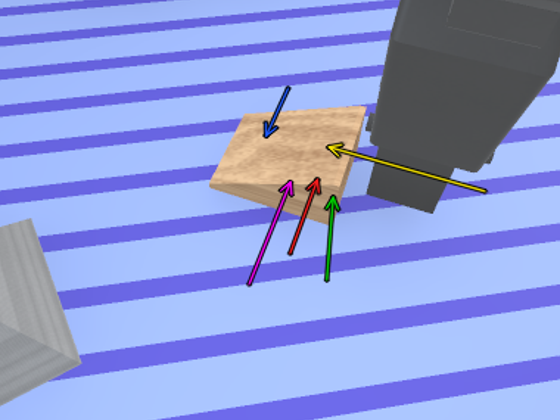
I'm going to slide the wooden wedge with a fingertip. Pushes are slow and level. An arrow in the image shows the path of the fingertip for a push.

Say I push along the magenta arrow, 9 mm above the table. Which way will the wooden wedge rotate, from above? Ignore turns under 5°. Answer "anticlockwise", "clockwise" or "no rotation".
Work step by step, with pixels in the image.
The push goes from (249, 284) to (290, 182).
In the image, it goes mostly up.
The center of mass is at (301, 159).
The push's line passes through the center of mass.
Pushing up, through the center of mass, slides it with almost no turn.
Answer: no rotation
